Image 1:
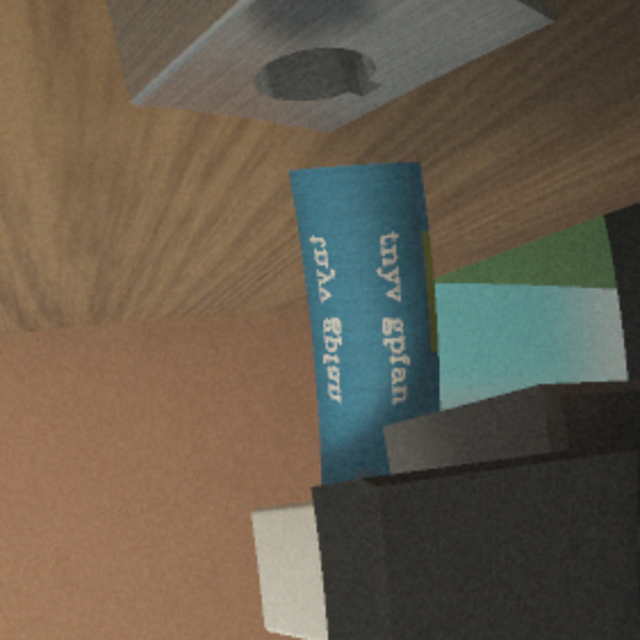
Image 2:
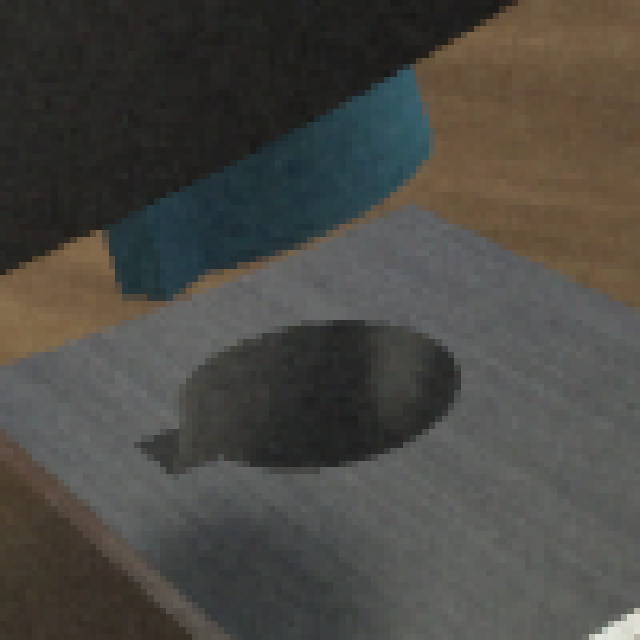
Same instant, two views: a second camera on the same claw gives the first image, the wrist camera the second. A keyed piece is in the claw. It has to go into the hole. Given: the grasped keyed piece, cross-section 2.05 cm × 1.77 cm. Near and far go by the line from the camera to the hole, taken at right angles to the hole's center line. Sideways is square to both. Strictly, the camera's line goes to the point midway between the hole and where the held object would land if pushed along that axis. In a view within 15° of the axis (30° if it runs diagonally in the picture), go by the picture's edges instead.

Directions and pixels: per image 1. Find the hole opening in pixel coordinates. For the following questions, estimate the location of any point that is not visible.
x=314, y=76
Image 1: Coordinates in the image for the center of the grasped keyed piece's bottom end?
x=349, y=165
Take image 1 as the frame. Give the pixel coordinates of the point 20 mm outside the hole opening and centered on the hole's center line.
x=346, y=209
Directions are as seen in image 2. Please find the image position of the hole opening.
x=317, y=391
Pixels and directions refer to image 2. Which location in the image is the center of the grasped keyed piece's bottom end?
x=292, y=198
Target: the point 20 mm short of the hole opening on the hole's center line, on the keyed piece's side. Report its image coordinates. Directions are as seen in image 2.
x=328, y=75
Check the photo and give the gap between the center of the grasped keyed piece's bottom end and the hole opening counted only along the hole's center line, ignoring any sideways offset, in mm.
13.4
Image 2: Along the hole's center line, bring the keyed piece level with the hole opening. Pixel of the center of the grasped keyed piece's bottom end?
x=283, y=405
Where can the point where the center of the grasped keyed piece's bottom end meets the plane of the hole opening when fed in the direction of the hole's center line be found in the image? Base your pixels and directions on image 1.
x=327, y=79
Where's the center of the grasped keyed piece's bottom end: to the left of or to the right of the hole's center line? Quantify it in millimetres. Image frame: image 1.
1.7 mm right
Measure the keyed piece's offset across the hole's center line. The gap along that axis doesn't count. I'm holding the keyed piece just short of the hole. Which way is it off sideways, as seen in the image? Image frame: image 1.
Right.
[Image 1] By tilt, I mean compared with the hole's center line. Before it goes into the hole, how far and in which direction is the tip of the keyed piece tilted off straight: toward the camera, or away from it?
17° toward the camera
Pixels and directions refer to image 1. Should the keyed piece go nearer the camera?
Yes
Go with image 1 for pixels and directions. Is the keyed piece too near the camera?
No
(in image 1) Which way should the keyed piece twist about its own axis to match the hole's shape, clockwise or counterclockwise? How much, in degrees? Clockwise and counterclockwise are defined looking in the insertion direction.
8° clockwise
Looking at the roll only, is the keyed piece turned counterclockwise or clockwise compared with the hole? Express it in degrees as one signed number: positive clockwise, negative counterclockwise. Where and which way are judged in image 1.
-8
